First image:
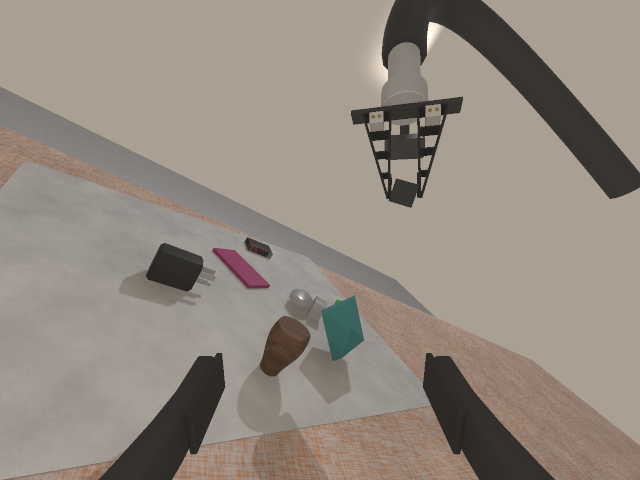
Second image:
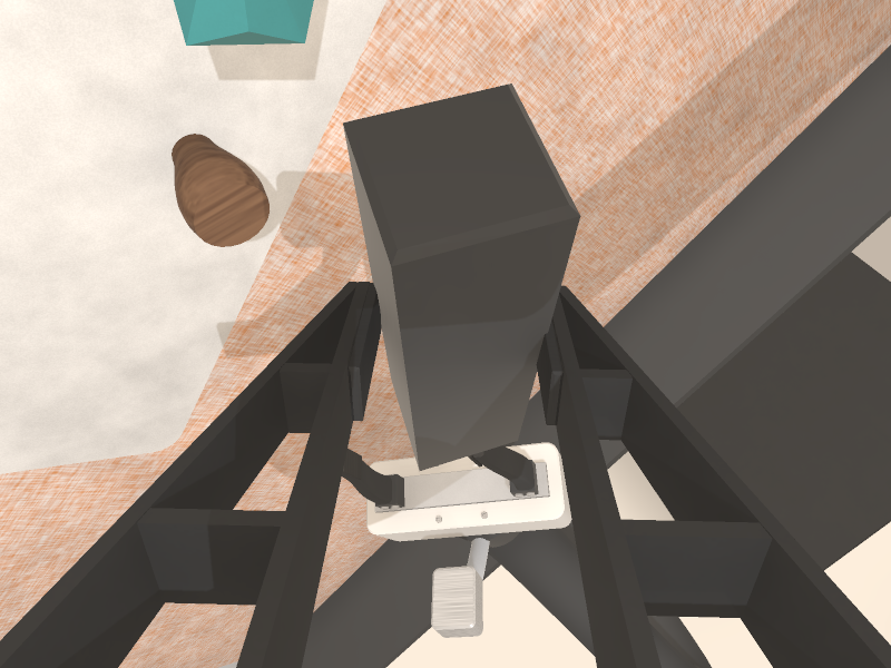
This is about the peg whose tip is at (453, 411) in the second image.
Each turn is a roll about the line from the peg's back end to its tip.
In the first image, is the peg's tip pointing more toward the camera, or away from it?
Toward
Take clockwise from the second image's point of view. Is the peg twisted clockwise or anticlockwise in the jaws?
Anticlockwise
